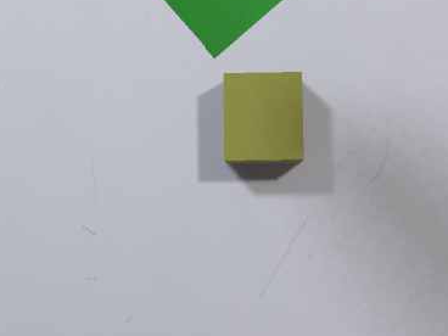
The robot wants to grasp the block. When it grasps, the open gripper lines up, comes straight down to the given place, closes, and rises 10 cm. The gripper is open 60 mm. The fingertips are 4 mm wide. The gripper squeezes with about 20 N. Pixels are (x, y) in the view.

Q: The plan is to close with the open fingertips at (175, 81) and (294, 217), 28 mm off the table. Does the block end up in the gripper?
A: No
